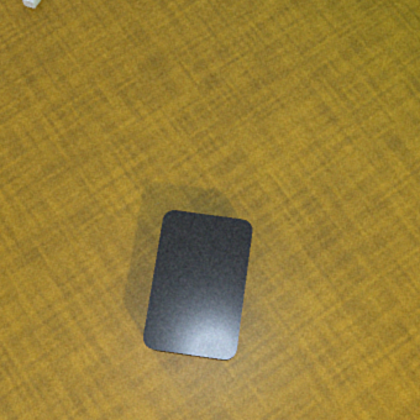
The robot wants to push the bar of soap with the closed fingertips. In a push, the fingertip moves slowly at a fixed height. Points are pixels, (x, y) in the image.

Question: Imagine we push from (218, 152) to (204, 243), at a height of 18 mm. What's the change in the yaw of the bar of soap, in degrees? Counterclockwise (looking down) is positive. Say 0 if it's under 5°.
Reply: 0
